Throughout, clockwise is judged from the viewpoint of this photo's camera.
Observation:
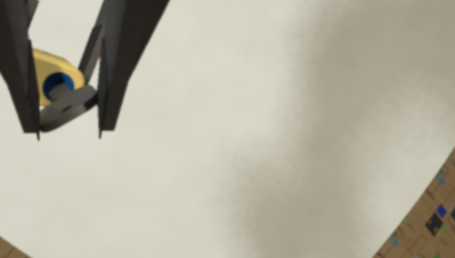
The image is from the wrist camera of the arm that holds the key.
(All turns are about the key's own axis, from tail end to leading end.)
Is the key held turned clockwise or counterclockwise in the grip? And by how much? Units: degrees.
Counterclockwise, 27°
